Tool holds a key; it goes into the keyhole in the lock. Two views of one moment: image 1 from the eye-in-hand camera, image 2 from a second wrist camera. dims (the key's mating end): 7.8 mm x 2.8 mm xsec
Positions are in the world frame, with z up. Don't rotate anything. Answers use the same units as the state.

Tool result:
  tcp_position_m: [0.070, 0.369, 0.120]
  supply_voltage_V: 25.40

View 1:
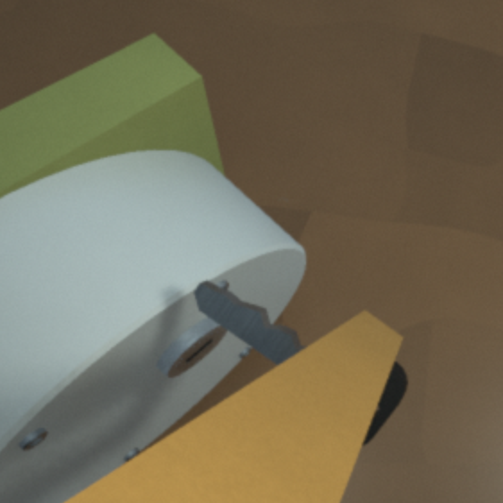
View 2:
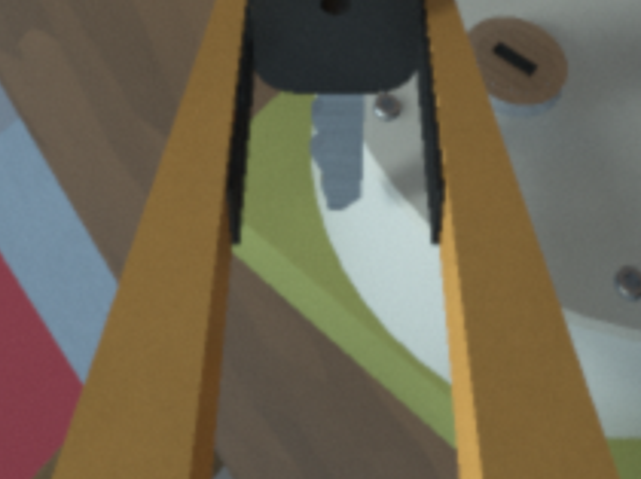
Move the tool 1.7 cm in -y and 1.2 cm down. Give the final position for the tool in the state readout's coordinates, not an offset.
[0.070, 0.352, 0.108]
